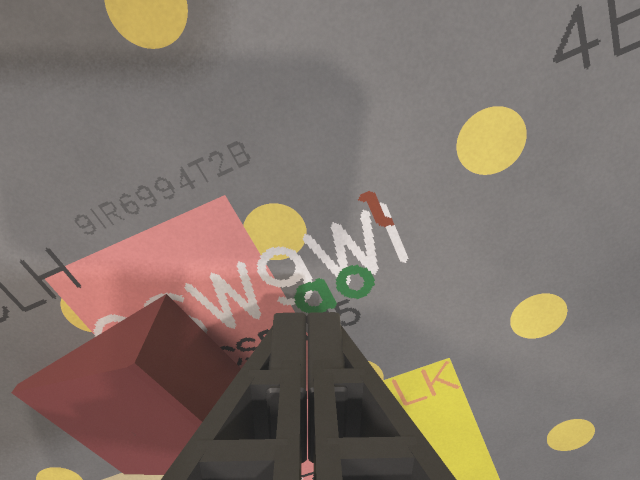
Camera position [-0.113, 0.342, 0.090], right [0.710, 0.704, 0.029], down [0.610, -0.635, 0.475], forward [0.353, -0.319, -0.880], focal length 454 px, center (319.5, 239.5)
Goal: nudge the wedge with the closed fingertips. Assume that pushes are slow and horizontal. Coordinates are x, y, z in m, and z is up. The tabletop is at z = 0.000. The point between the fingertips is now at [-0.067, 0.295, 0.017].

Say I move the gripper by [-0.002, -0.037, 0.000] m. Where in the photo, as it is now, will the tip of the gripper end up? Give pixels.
[193, 429]

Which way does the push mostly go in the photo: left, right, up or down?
left

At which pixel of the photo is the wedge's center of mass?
[155, 403]

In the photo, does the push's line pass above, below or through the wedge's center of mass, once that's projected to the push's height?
Below it

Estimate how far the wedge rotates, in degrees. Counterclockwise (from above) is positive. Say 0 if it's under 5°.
-24
